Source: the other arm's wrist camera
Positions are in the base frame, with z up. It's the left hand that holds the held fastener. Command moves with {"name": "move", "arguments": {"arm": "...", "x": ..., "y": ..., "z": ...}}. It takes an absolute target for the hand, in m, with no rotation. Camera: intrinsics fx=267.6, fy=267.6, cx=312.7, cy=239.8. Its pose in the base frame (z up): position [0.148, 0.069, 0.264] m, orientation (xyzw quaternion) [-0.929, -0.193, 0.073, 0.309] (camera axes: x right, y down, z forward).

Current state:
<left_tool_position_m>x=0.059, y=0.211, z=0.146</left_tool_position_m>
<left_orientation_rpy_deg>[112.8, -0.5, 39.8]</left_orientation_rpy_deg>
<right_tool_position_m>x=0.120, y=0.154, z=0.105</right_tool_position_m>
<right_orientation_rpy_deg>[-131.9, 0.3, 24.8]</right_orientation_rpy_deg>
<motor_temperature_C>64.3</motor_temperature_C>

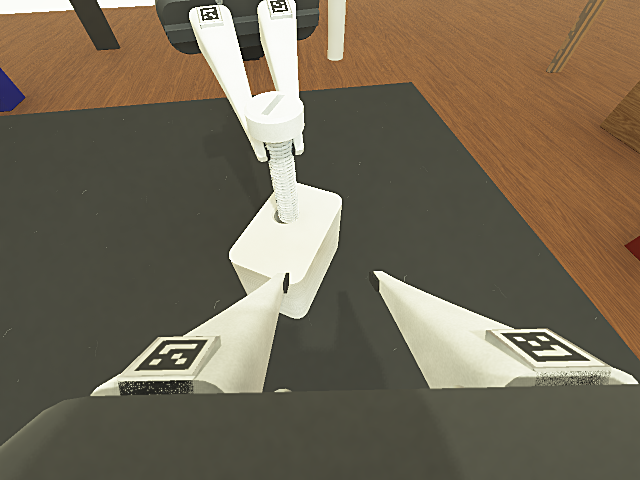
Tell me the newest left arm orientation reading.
[112.8, -0.5, 39.8]
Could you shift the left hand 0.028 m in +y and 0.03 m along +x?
{"name": "move", "arguments": {"arm": "left", "x": 0.089, "y": 0.239, "z": 0.146}}
